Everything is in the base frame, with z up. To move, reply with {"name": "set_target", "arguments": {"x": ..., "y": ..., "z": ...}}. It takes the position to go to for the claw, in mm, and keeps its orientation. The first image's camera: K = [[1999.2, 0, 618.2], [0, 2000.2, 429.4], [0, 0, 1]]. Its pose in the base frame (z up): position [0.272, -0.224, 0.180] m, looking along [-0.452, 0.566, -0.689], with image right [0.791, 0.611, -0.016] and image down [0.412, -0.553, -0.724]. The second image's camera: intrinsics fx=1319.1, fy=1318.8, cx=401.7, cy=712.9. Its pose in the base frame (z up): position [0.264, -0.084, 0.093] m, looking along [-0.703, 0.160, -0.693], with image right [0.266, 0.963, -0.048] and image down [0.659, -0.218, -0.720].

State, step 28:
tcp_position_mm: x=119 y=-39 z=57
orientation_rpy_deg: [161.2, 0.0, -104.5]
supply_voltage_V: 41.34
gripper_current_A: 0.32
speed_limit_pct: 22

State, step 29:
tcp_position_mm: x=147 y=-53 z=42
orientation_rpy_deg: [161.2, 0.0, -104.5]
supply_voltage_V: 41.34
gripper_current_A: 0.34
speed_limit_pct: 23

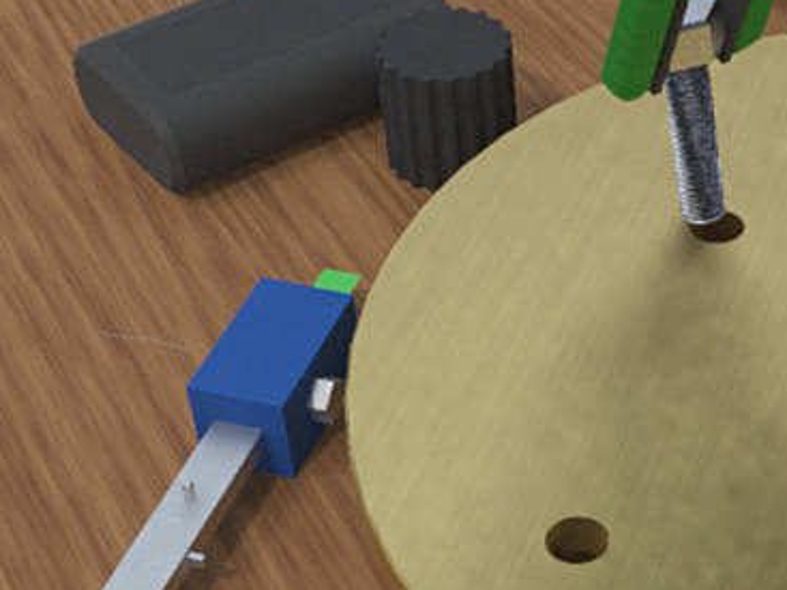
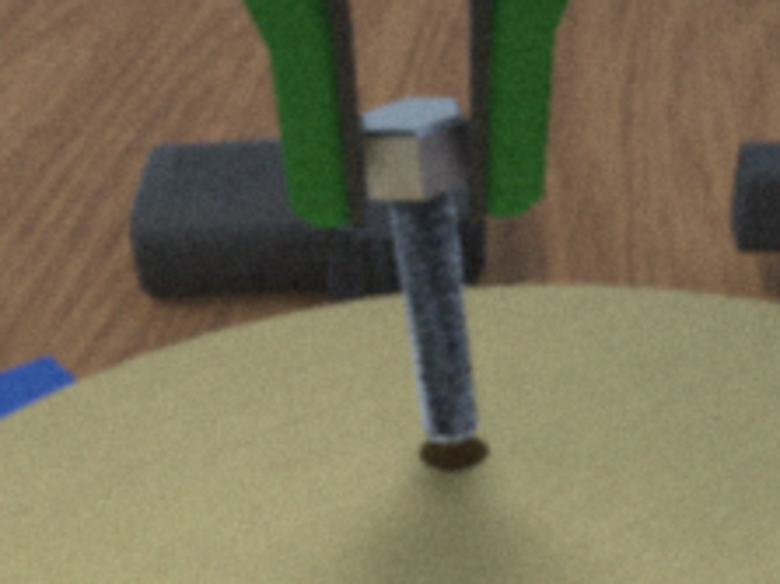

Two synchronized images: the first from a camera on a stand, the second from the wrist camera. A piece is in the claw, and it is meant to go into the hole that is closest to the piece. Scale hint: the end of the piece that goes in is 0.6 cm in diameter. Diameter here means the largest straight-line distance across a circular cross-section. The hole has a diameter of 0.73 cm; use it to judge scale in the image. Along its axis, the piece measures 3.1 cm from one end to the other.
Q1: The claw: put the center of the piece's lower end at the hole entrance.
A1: {"name": "set_target", "arguments": {"x": 150, "y": -54, "z": 41}}
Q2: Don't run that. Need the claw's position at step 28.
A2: x=119 y=-39 z=57
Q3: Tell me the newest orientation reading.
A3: [161.2, 0.0, -104.5]
